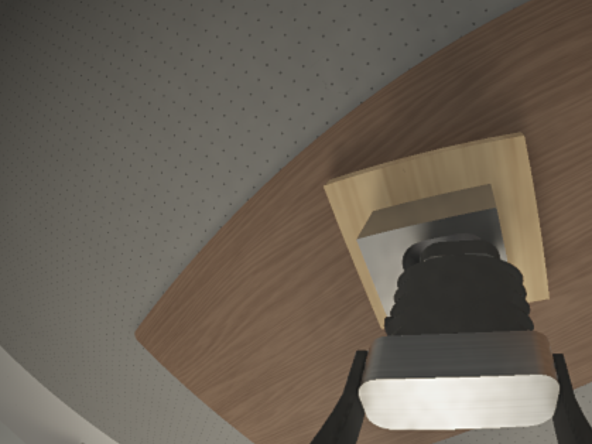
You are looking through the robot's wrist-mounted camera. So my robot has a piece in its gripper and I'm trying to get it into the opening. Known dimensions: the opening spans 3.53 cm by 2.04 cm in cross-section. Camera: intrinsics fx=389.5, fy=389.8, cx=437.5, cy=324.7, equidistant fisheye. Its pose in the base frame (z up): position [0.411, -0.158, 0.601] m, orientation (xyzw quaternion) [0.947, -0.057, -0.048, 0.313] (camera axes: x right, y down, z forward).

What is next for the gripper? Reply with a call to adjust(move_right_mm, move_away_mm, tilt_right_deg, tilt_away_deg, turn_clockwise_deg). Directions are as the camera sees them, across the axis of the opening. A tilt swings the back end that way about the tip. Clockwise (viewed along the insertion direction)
adjust(-5.6, 2.4, -1, -4, -10)
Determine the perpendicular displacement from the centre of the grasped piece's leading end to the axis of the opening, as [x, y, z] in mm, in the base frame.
[-6.0, -1.4, 0.0]
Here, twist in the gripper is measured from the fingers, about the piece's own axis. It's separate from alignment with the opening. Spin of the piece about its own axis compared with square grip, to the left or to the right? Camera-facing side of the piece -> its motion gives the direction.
Left
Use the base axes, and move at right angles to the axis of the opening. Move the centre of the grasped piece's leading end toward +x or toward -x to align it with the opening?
-x
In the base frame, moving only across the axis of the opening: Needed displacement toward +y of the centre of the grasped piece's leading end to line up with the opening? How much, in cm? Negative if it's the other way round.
-0.14
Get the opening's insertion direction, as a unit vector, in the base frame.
[0.00, 0.00, -1.00]
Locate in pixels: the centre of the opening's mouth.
[445, 260]
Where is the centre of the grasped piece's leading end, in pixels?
[460, 258]
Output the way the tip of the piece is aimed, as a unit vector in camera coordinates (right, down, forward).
[0.05, -0.66, 0.75]
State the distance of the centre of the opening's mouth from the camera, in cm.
15.5 cm
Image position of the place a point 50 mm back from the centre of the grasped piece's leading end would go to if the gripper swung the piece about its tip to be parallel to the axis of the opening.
[458, 339]
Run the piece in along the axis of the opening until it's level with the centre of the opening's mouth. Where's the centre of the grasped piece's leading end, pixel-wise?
[460, 255]
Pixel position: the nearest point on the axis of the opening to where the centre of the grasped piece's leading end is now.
[445, 262]
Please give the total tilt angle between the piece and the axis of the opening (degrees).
4 degrees
